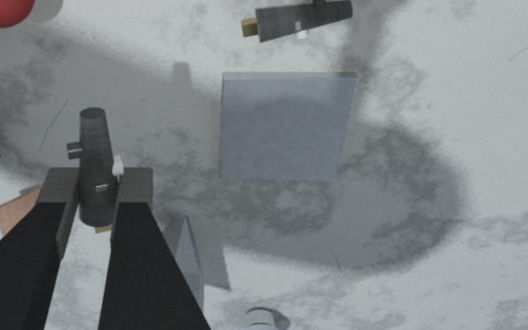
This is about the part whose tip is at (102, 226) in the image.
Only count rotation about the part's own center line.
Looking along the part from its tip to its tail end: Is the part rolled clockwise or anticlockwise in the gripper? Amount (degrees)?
Clockwise, 17°

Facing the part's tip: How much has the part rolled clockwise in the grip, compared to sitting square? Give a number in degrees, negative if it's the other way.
17

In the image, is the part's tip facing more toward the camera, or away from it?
Away

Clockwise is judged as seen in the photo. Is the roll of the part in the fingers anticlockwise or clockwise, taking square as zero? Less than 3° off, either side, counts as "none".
Anticlockwise
